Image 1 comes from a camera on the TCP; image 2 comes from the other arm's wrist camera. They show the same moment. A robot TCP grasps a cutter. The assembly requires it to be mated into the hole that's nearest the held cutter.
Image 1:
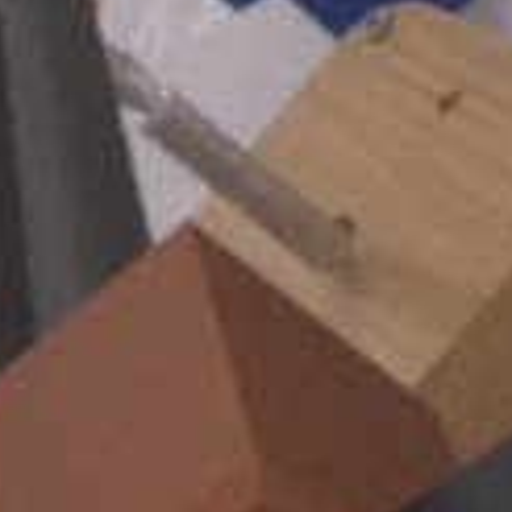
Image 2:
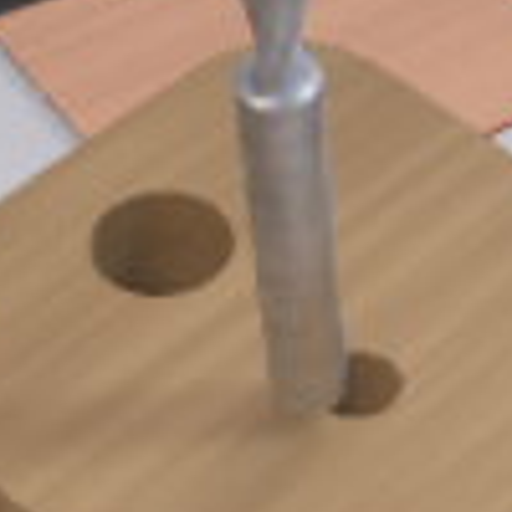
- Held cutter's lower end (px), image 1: (334, 254)
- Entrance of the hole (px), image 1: (332, 239)
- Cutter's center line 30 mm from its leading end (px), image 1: (151, 107)
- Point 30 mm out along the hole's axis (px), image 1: (154, 95)
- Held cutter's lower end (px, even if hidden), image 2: (308, 390)
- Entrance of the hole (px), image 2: (356, 382)
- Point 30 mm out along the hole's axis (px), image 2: (332, 69)
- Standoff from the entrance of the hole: 1.4 mm
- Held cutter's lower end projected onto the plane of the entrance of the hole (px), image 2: (309, 403)
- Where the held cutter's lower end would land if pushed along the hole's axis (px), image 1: (342, 260)
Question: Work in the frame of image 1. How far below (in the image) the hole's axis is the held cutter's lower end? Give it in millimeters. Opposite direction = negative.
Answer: 1.1
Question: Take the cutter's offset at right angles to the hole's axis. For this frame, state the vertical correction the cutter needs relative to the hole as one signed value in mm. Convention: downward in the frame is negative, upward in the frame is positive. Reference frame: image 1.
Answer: +1.1 mm
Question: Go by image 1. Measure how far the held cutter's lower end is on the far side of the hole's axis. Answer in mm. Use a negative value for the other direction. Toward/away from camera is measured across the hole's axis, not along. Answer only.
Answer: -3.9
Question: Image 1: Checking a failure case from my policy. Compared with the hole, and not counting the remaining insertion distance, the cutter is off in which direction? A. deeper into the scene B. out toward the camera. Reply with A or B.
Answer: B
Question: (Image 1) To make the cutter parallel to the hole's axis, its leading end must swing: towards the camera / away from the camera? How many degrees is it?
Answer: 0 degrees
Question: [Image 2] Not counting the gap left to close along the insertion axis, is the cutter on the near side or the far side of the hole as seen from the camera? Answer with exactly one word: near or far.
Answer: near
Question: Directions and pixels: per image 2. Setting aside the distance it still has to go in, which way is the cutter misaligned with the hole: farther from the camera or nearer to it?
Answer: Nearer
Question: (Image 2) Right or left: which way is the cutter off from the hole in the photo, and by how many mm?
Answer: Left, 3.6 mm
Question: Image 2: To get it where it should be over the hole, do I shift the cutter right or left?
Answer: right
